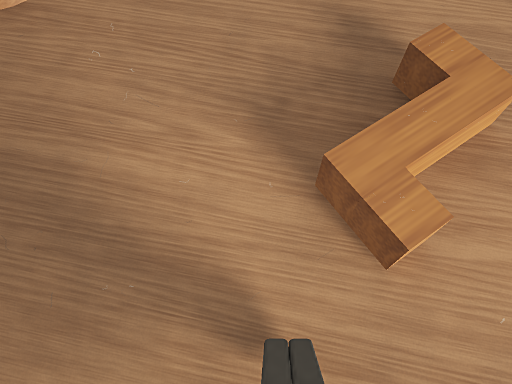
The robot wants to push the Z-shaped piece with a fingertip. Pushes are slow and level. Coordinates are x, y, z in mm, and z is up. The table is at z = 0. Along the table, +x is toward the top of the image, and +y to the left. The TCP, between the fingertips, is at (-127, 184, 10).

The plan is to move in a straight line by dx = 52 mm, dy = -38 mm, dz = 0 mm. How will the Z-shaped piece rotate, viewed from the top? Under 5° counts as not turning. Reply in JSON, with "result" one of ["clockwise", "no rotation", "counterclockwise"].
{"result": "no rotation"}

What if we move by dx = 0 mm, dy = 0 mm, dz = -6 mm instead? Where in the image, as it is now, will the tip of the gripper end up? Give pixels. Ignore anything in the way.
(286, 357)
